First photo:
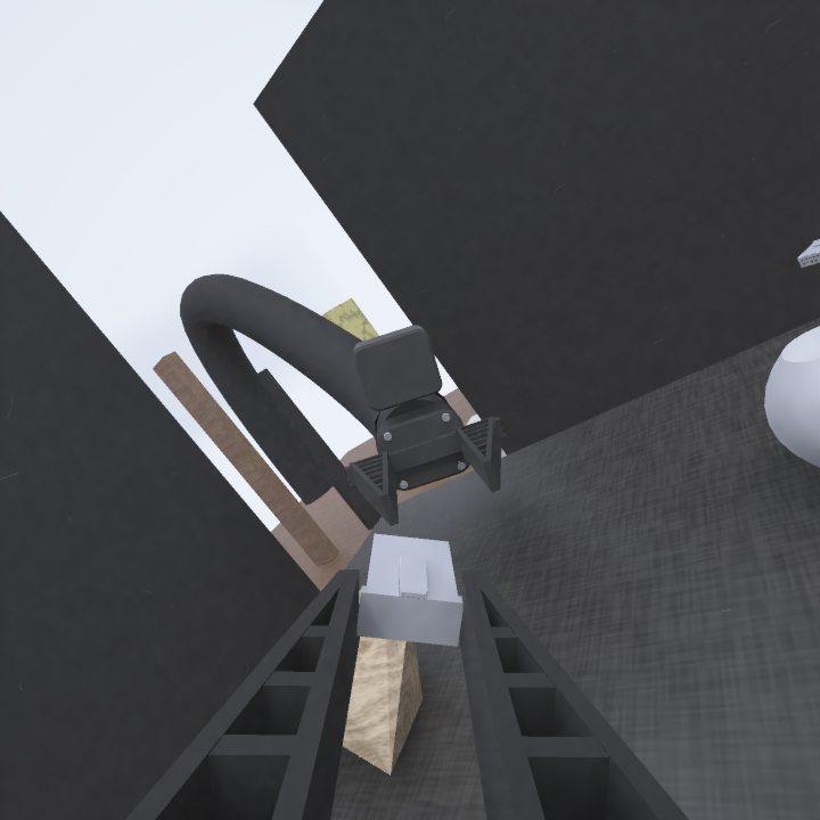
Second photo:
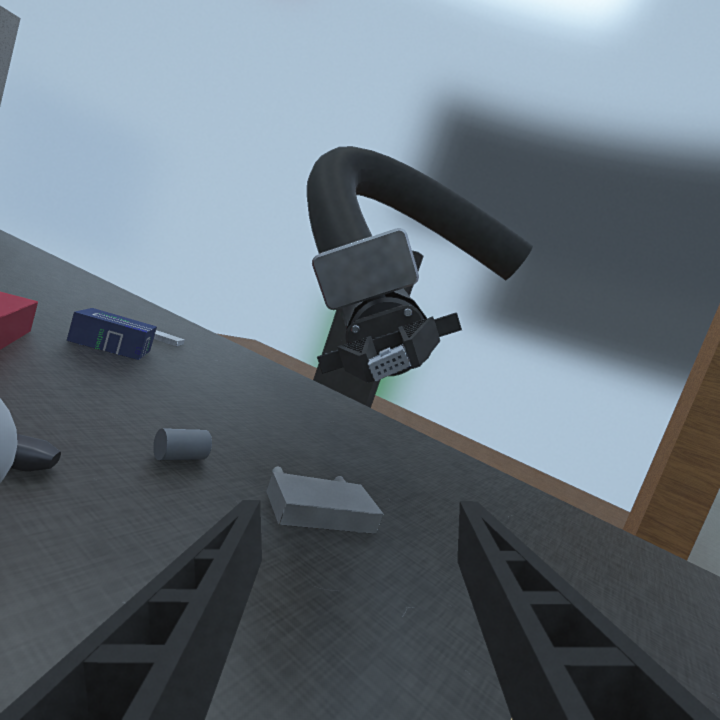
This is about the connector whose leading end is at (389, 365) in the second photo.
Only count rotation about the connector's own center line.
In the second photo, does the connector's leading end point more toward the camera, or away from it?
Toward
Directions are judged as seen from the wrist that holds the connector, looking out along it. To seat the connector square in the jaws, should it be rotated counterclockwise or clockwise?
Counterclockwise
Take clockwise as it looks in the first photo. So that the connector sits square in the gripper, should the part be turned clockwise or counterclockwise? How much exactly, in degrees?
Counterclockwise, 7 degrees
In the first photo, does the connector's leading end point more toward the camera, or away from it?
Away
